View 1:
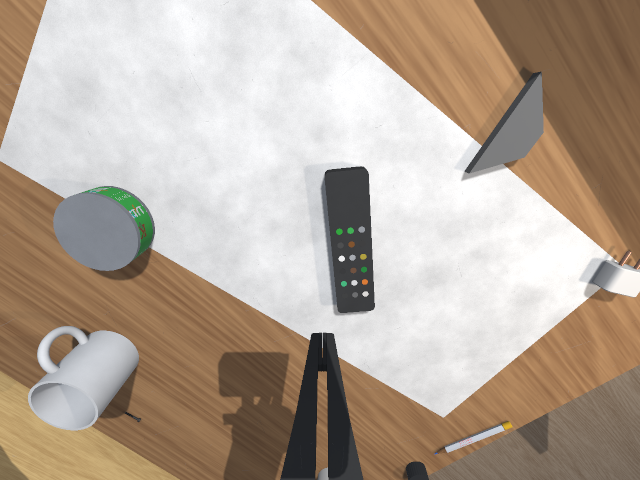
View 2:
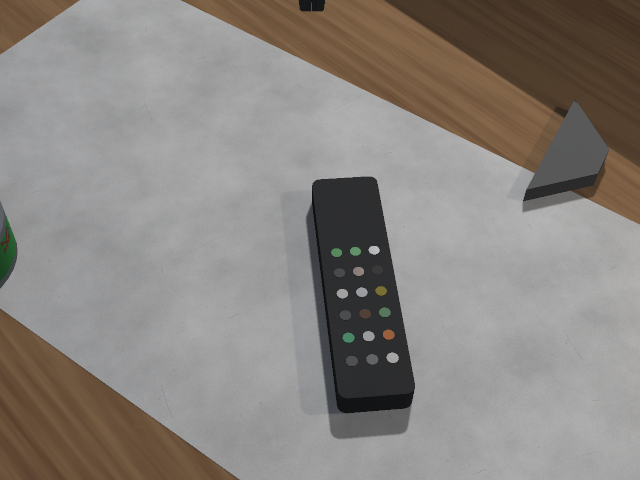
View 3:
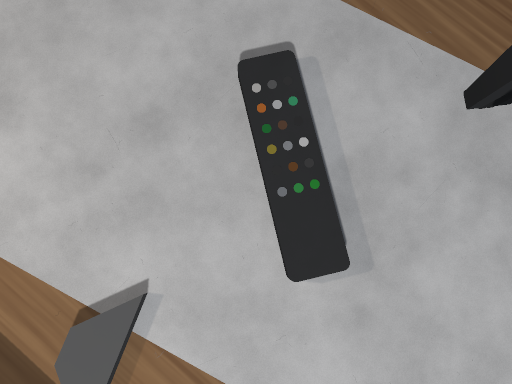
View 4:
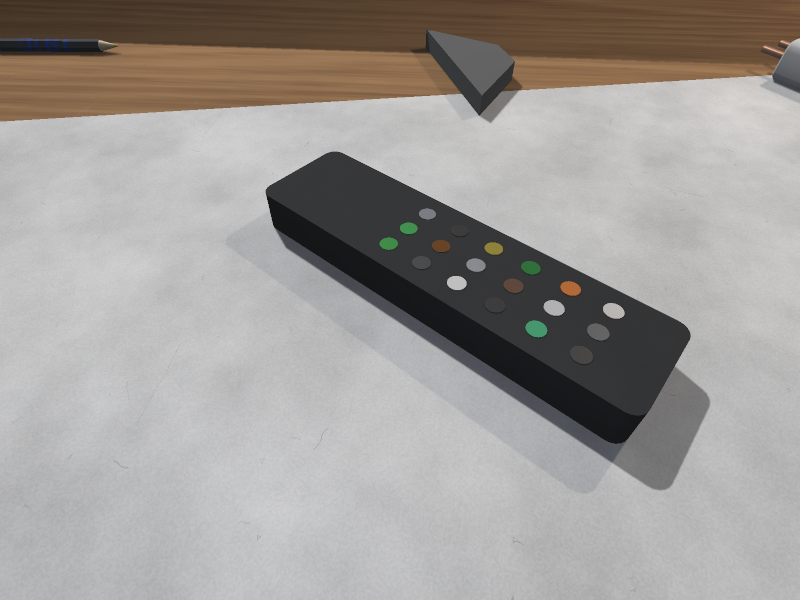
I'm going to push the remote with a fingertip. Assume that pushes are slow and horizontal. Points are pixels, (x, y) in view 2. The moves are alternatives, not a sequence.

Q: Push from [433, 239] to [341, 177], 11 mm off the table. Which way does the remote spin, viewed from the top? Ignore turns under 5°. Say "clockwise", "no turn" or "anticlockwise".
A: anticlockwise

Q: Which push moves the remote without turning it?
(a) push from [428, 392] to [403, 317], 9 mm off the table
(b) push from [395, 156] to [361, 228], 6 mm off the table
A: (a)

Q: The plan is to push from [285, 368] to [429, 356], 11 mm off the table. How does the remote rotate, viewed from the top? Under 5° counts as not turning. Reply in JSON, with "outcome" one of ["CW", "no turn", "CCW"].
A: {"outcome": "CCW"}

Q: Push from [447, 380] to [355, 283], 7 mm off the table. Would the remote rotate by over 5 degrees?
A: Yes.

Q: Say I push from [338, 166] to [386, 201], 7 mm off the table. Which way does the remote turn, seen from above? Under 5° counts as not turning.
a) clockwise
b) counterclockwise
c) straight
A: a

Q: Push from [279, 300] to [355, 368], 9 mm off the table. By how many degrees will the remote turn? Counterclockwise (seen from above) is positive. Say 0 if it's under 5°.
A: 11

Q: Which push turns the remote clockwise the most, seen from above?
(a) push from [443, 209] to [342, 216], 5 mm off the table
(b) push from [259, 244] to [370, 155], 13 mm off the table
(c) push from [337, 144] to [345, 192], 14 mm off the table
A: (b)

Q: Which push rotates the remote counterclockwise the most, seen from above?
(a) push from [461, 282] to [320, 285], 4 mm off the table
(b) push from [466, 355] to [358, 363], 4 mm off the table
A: (a)
